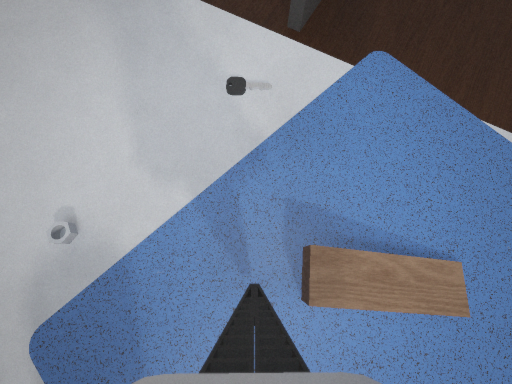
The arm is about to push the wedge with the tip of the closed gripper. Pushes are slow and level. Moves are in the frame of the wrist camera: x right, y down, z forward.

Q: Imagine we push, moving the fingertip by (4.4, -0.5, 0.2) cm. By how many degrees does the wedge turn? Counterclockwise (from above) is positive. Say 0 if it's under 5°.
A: 0

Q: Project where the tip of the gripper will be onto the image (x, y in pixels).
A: (318, 285)

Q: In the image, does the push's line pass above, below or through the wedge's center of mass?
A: Through it

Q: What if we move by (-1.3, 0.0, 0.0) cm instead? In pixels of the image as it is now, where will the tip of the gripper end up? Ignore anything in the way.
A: (235, 294)

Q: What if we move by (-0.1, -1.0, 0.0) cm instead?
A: (253, 279)

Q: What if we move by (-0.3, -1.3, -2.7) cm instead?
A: (248, 292)
